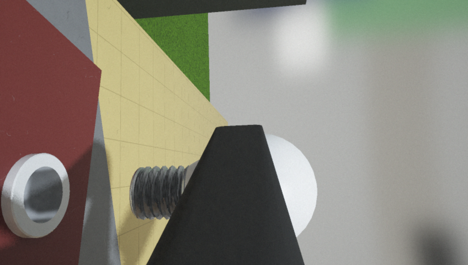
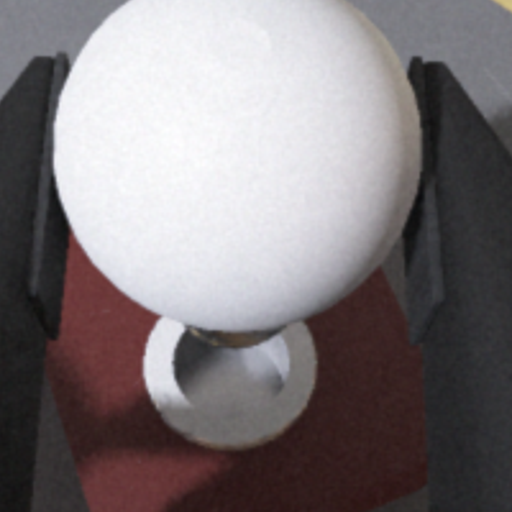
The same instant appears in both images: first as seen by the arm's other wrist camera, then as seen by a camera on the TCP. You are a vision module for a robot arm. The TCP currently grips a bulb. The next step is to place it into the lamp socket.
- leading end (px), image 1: (139, 192)
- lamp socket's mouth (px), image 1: (44, 194)
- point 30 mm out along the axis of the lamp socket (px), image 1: (132, 192)
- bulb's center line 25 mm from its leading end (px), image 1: (216, 190)
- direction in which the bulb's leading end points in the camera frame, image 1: [-0.99, 0.04, 0.11]
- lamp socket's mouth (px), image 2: (230, 362)
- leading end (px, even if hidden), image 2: (235, 290)
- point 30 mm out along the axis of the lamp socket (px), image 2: (231, 296)
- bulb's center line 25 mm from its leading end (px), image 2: (236, 206)
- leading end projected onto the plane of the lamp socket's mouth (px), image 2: (233, 362)
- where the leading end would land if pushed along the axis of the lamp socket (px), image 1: (45, 195)

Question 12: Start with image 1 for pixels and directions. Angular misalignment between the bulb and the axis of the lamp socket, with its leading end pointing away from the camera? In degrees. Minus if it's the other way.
0
